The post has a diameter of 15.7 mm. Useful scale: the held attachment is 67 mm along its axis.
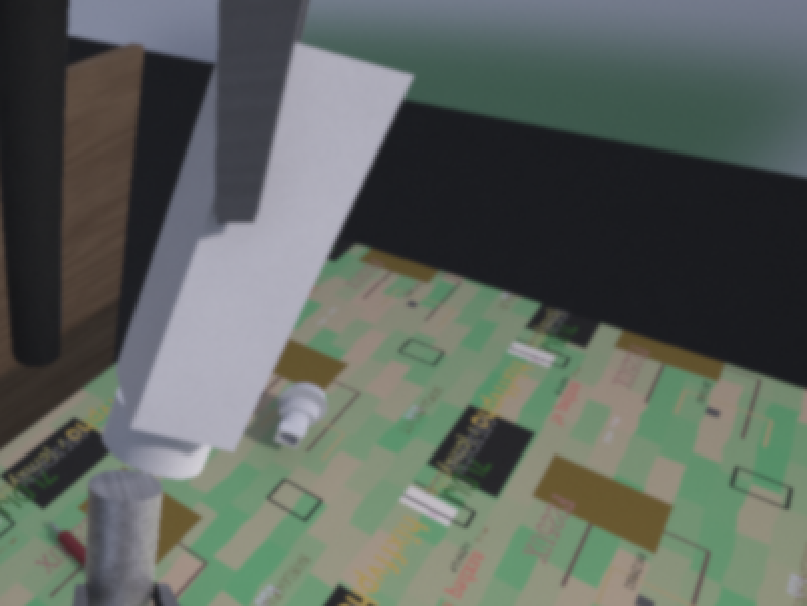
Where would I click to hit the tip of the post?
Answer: [125, 484]
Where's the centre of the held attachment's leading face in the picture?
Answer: [151, 451]
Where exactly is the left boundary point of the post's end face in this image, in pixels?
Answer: [88, 481]
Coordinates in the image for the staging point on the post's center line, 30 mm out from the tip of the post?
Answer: [134, 345]
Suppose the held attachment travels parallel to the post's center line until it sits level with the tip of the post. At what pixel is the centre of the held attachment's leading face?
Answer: [148, 485]
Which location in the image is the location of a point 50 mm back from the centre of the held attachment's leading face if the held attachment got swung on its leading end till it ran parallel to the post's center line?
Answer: [174, 183]
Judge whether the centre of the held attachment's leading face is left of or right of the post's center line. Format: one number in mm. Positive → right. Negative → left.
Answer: 4.9
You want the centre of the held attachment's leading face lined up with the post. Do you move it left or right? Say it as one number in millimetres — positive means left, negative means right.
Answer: 4.9
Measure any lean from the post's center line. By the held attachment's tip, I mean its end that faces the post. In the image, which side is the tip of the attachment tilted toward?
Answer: Left
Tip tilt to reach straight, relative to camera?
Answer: 3° toward the camera.
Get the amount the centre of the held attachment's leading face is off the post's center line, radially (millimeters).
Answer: 4.9 mm
